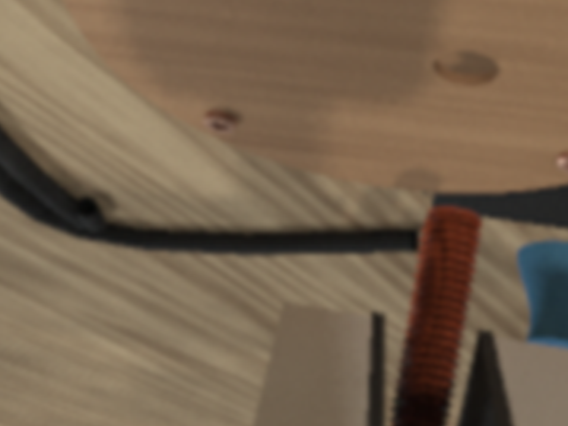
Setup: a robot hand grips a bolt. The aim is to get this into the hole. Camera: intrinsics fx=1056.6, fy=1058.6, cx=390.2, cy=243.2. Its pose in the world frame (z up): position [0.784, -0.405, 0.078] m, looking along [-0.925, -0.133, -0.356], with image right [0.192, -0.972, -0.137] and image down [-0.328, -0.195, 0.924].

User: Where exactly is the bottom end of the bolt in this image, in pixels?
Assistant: (454, 216)
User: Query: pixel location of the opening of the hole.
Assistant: (466, 68)
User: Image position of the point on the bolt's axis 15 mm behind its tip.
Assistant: (436, 324)
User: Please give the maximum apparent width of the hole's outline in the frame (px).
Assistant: 66
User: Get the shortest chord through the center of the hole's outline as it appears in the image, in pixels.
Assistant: 34
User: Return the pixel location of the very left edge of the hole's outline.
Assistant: (433, 64)
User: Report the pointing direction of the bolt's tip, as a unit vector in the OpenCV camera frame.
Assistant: [0.18, -0.94, 0.29]
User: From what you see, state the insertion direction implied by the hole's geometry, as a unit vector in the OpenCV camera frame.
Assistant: [0.14, -0.92, 0.36]
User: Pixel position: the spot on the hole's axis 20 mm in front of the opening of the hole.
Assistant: (450, 196)
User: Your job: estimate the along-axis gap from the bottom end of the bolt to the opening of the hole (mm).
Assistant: 23.4
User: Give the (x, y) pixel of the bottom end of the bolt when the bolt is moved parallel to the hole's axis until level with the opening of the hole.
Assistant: (473, 65)
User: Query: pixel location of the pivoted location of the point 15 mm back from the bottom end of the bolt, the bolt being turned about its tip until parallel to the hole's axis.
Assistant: (441, 323)
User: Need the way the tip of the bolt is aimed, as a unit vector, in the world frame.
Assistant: [0.07, -0.03, -1.00]
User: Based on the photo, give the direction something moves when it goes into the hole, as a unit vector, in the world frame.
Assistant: [0.00, 0.00, -1.00]
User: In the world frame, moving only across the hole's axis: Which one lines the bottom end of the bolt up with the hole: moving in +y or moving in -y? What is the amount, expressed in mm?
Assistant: 0.7 mm +y
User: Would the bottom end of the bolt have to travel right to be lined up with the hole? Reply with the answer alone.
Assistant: no
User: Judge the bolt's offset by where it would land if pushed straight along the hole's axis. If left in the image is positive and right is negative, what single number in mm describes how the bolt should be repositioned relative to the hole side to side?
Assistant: +1.0 mm
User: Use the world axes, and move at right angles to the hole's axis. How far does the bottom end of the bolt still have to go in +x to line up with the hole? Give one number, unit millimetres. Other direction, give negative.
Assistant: -1.3
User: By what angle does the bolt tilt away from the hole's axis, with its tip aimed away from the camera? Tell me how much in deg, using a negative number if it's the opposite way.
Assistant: -4
